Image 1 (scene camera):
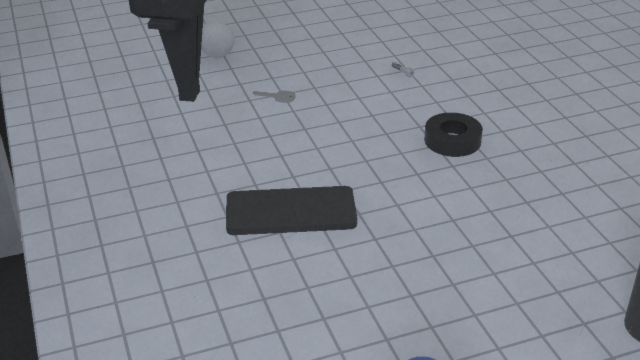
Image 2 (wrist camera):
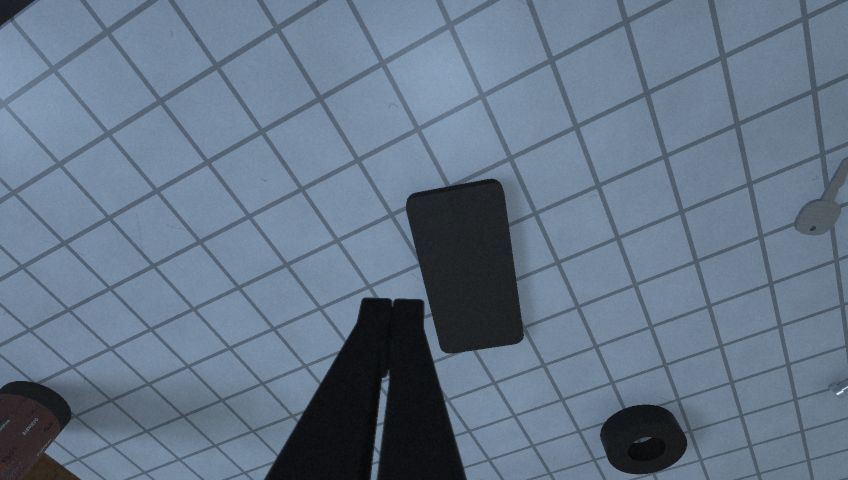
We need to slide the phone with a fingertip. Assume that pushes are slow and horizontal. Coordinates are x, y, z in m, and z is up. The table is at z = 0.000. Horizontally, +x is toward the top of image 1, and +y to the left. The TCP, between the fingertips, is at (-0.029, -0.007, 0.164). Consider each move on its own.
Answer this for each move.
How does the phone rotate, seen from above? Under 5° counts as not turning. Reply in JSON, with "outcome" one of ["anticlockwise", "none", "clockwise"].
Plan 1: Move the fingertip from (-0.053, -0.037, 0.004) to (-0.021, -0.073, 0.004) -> {"outcome": "clockwise"}
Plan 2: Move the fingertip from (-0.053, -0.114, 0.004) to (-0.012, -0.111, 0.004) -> {"outcome": "anticlockwise"}
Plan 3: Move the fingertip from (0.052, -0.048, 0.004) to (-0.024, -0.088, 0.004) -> {"outcome": "anticlockwise"}
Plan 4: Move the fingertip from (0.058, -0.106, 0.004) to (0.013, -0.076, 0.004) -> {"outcome": "anticlockwise"}
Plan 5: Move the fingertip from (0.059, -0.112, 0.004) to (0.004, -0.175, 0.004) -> {"outcome": "clockwise"}
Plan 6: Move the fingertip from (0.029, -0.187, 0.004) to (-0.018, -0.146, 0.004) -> {"outcome": "clockwise"}
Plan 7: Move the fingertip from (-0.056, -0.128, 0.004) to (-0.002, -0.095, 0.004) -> {"outcome": "none"}
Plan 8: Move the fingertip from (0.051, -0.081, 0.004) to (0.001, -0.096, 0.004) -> {"outcome": "none"}
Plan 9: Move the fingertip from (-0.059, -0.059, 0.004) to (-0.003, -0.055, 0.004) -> {"outcome": "clockwise"}
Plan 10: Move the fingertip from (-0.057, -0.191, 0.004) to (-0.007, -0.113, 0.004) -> {"outcome": "anticlockwise"}
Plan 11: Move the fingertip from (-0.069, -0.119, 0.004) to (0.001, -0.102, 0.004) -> {"outcome": "anticlockwise"}
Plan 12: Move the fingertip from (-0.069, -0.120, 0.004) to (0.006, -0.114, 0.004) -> {"outcome": "anticlockwise"}
